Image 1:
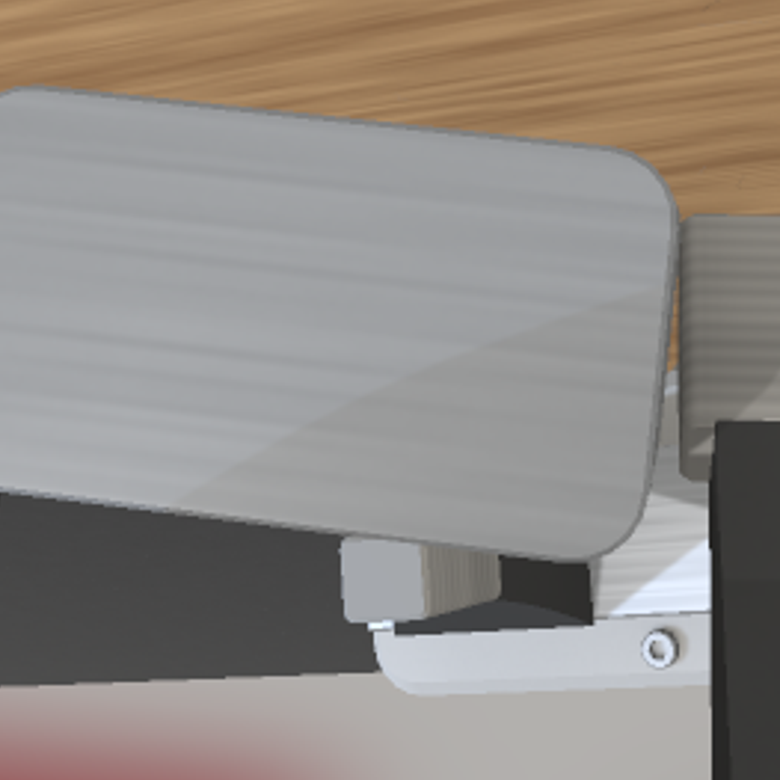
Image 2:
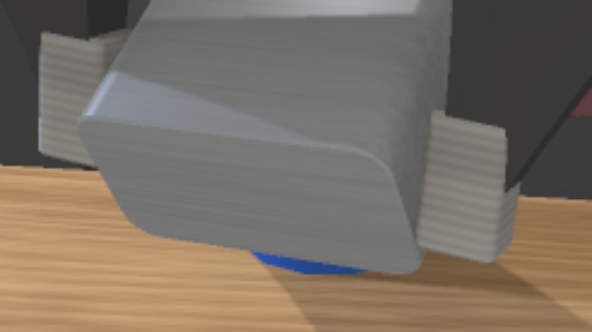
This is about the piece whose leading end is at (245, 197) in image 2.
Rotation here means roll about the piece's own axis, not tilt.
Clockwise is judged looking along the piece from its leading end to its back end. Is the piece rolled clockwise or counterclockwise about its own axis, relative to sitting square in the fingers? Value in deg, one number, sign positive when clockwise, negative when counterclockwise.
-5
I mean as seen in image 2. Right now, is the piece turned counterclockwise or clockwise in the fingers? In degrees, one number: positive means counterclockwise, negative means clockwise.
5
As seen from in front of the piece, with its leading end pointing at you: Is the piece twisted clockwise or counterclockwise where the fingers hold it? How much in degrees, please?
counterclockwise, 5°
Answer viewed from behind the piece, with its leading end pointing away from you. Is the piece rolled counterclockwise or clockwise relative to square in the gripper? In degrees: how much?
clockwise, 5°
